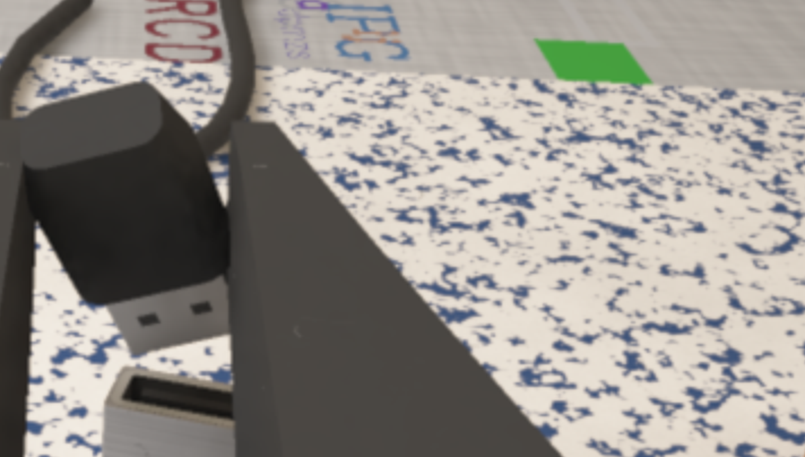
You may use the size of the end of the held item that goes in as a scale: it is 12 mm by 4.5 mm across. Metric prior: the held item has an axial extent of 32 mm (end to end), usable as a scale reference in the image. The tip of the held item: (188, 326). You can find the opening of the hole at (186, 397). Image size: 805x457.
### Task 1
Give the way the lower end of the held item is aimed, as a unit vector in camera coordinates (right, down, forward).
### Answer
[0.28, 0.57, 0.77]

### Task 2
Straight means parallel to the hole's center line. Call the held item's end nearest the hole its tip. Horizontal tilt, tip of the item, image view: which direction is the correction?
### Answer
Left

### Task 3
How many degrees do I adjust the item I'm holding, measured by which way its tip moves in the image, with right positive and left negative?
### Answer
-17°

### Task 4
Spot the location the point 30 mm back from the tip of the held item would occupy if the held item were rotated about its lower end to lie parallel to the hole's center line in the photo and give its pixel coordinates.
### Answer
(209, 42)

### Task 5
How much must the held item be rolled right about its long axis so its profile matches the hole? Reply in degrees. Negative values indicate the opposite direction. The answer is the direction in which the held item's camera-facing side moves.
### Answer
-15

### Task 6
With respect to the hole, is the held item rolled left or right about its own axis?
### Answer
right

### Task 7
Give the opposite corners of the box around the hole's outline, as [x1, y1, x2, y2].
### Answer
[119, 373, 252, 423]

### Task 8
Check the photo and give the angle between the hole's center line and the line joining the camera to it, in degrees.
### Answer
57 degrees

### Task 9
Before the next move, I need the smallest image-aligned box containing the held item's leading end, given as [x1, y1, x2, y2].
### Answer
[129, 295, 249, 357]

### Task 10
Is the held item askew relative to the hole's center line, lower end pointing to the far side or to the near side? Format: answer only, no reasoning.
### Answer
far side

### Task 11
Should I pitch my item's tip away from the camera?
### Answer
No.

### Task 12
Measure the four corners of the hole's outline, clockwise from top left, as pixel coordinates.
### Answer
(132, 373), (252, 395), (242, 423), (119, 400)

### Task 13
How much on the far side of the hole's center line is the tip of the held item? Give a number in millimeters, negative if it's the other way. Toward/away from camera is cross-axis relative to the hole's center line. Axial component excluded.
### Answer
1.0

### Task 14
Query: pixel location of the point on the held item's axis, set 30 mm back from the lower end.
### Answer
(96, 137)

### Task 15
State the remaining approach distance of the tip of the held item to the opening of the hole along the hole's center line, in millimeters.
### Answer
7.8 mm

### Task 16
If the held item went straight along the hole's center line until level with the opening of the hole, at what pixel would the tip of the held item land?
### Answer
(183, 392)
